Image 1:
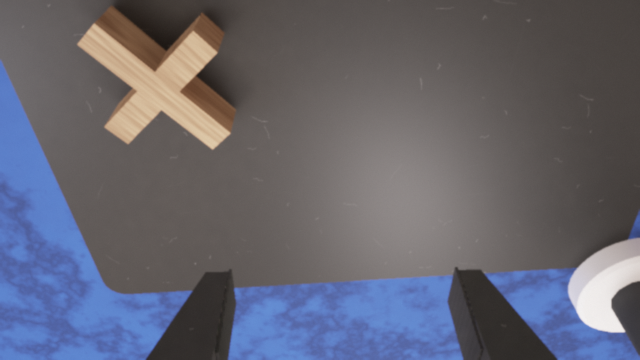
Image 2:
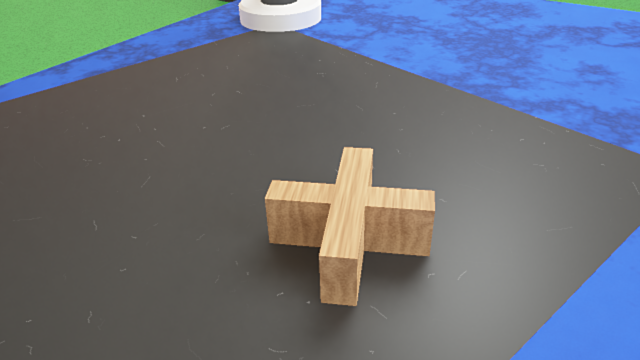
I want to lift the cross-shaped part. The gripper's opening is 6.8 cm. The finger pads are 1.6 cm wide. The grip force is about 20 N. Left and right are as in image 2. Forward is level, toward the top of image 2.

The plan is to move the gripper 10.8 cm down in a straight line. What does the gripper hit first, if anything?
Nothing
